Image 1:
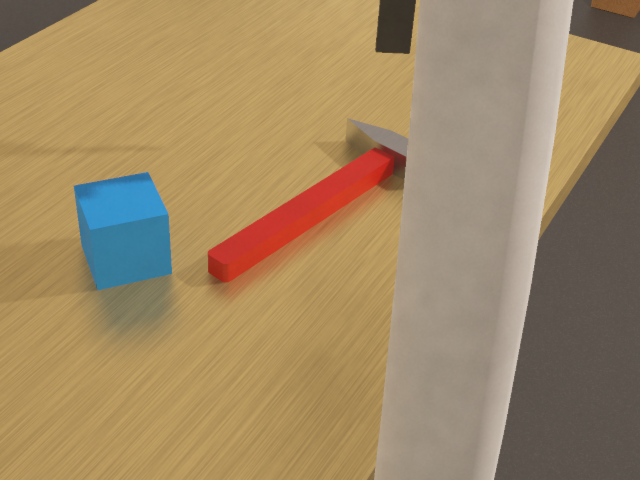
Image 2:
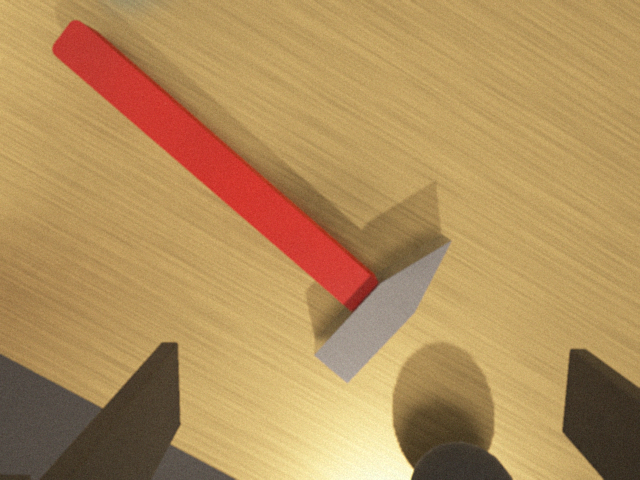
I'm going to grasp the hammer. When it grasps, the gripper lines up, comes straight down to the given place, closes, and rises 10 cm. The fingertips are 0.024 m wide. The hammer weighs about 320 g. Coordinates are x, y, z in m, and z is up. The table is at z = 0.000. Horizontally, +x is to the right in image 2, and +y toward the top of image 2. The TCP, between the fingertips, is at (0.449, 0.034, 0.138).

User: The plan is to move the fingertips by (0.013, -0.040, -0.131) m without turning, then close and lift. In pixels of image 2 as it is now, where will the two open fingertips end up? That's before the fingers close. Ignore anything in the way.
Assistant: (277, 346) and (469, 349)

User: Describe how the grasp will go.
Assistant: It's held firmly, and lifts cleanly.
